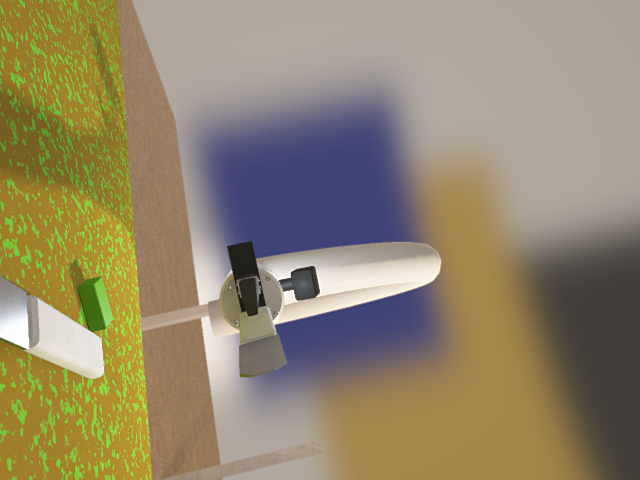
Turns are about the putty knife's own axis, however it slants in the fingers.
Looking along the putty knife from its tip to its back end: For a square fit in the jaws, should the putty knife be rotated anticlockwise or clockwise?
clockwise
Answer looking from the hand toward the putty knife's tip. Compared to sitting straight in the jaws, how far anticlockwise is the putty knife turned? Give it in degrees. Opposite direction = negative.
-3
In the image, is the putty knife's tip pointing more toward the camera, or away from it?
toward
